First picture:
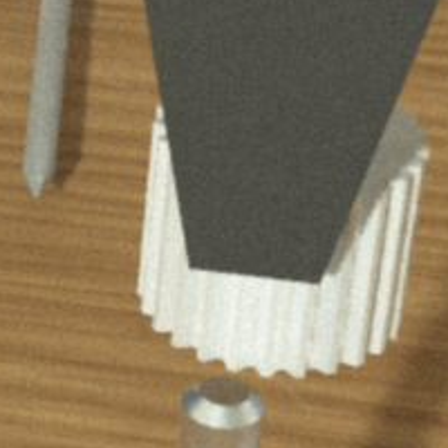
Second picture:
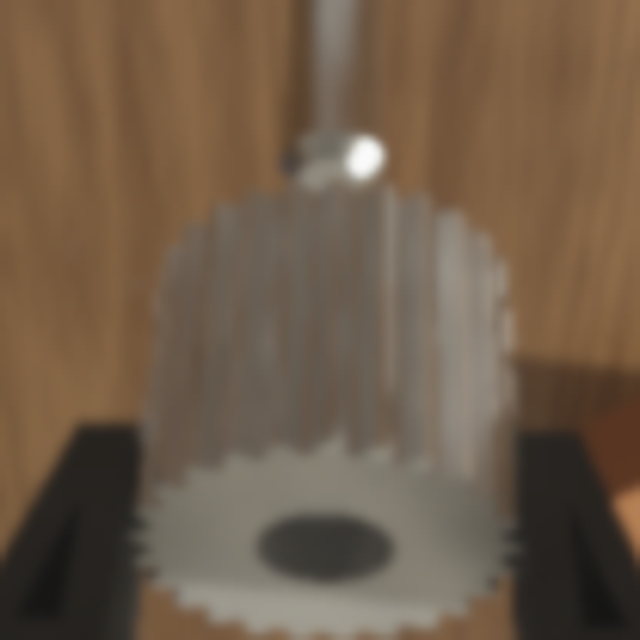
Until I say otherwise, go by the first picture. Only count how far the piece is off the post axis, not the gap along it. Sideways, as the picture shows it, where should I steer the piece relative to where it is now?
Further left
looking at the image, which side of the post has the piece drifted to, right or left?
right
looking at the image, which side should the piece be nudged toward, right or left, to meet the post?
left
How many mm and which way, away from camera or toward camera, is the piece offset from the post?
0.7 mm toward the camera.
